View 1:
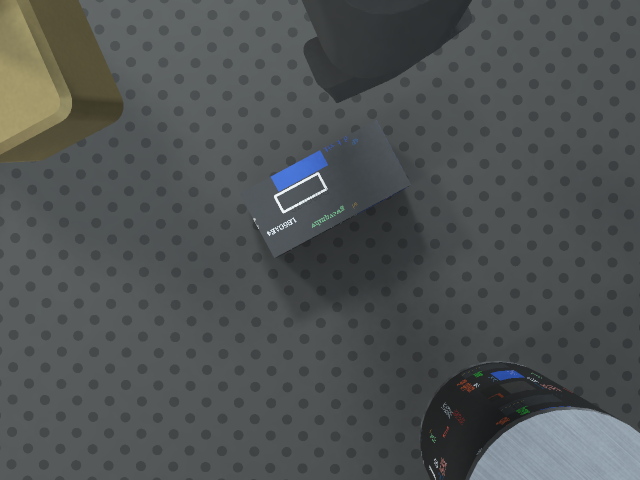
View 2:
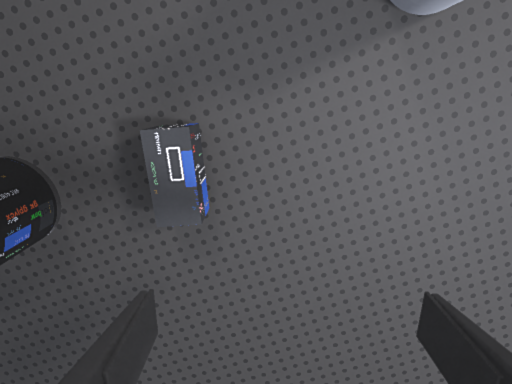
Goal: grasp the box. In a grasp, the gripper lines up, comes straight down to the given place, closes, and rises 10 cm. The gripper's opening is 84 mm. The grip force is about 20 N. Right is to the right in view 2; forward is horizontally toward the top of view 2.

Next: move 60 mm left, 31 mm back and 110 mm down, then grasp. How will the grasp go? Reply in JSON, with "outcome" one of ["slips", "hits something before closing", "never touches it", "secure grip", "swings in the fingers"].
{"outcome": "never touches it"}

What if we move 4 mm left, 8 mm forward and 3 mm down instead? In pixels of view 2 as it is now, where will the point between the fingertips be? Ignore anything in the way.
[274, 285]

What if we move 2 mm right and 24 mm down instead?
[287, 271]

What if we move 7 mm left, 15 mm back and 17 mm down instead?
[265, 316]

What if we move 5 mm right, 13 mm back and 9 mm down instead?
[299, 327]
